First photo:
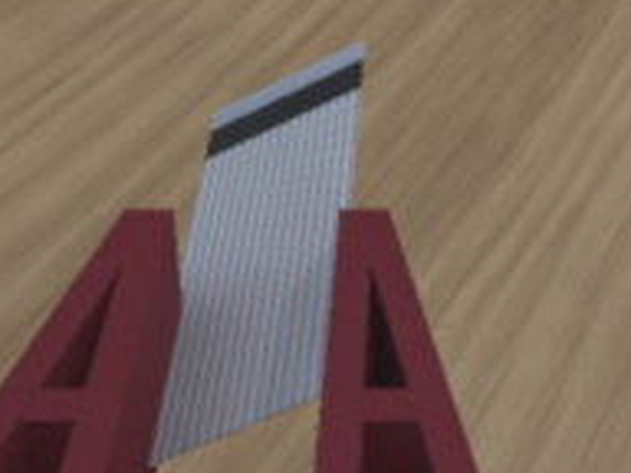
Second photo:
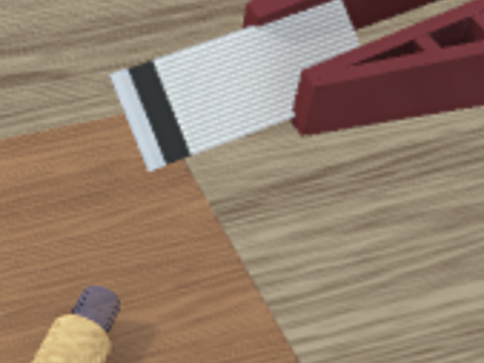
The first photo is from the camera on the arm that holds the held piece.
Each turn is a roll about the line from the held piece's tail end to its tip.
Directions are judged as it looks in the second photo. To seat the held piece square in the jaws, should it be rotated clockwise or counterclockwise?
Counterclockwise
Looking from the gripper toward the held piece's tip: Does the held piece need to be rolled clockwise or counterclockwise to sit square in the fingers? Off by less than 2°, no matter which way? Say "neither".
Clockwise
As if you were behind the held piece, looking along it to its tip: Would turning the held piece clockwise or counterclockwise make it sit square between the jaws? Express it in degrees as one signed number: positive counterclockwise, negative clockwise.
-30
